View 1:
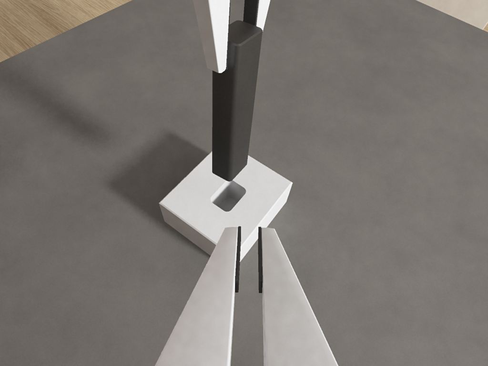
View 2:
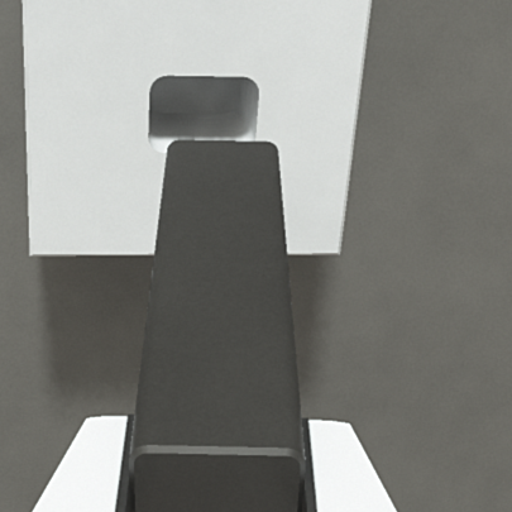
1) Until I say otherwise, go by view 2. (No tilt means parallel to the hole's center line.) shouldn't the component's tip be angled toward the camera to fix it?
no

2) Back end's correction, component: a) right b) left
a

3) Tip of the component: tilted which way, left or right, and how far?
8° to the right

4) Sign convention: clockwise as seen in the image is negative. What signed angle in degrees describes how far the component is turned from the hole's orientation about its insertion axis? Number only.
3

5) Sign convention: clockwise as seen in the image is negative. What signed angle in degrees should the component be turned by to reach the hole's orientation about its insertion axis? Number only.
-3
